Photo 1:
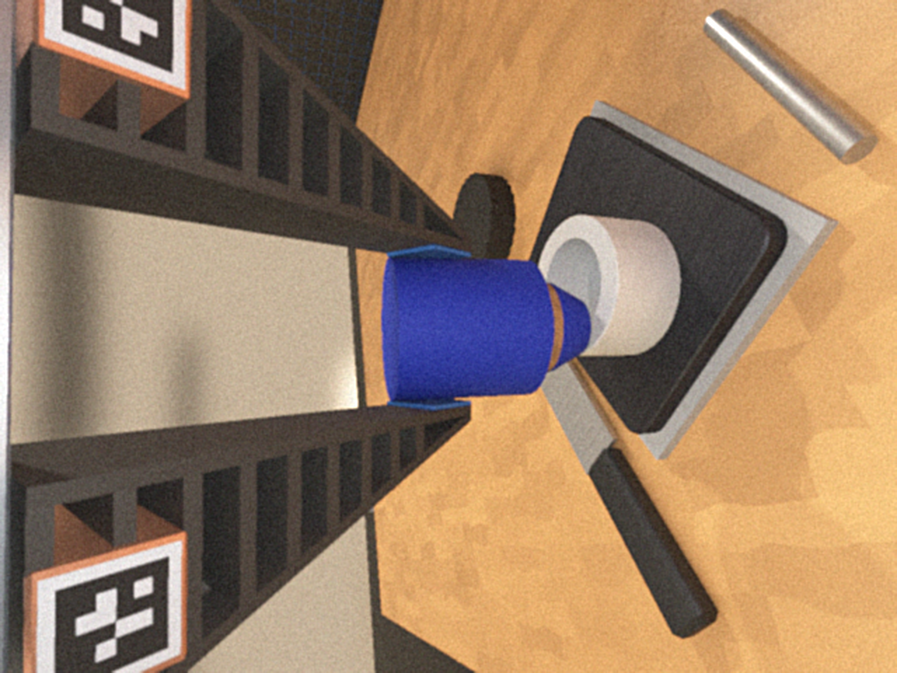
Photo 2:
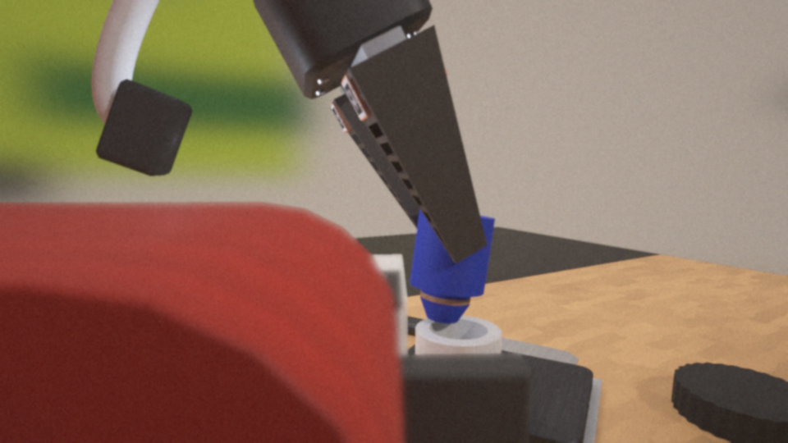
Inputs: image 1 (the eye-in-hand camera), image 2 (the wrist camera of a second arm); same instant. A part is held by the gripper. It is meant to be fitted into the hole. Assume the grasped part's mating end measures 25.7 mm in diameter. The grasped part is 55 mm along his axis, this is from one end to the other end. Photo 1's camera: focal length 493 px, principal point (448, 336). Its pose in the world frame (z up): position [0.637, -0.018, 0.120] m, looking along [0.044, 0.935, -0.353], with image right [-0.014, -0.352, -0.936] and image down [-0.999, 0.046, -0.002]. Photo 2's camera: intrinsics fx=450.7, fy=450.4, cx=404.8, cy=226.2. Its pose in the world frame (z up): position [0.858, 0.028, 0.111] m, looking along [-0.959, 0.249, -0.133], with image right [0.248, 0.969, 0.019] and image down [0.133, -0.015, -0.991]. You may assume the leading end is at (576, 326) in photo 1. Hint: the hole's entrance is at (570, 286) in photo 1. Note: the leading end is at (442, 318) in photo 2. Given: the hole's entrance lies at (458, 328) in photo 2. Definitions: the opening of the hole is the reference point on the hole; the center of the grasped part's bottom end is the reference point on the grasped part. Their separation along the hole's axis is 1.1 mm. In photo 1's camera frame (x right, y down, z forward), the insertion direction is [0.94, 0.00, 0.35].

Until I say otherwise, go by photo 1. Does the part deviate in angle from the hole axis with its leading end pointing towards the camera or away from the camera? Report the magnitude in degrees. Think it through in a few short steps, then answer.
If it were straight, the part would be seen about 55° from end-on
It's seen about 62° from end-on
Its back end leans 62 - 55 = 7° away from the camera, so its leading end points towards the camera
=> 7° towards
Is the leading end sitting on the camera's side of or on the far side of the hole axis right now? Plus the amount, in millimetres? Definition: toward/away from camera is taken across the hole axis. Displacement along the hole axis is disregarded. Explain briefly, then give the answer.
Photo 1: leading end at (576, 326), hole at (570, 286)
Photo 2: leading end at (442, 318), hole at (458, 328)
Let g be the gap along the axis, d the offset away from photo 1's camera, and s the offset downward in photo 1
s ≈ 12.0 mm
In photo 1 it looks -2.5 mm out along the axis: 0.83 g + 0.56 d - 0.03 s = -2.5
In photo 2 it looks -8.5 mm across the axis (right is positive): 0.97 d - 0.26 s = -8.5
Solving: g = 1.2 mm, d = -5.5 mm
=> 5.5 mm to the camera's side
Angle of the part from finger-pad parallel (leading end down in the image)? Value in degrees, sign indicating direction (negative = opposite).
-1
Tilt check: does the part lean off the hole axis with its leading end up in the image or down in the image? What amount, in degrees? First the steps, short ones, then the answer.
Leading end at (576, 326)
50 mm back along its center line: (407, 329)
If it were straight, that would be at (412, 325)
The difference has a component of 5.3 px down in the image
At about 3.81 px/mm, that's 5.3 / 3.81 = 1.4 mm
Its back end leans asin(1.4 / 50) = 2° that way, so its leading end points up in the image
=> 2° up
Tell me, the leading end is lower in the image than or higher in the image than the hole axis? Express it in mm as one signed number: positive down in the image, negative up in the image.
12.0
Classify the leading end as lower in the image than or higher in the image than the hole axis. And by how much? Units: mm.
12.0 mm lower
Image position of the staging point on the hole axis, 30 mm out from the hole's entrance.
(480, 282)
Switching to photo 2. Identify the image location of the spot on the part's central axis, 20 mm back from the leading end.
(447, 280)
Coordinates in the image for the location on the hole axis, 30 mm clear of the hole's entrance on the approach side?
(460, 269)
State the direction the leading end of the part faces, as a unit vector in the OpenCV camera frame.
[-0.13, 0.99, 0.09]
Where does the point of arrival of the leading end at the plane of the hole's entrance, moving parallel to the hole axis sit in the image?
(442, 320)
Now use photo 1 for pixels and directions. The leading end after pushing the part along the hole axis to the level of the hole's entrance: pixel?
(580, 326)
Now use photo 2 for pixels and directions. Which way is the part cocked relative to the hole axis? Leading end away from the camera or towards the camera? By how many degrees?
3° towards
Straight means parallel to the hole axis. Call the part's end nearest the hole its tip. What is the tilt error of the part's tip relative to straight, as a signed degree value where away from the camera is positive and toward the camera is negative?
-3°
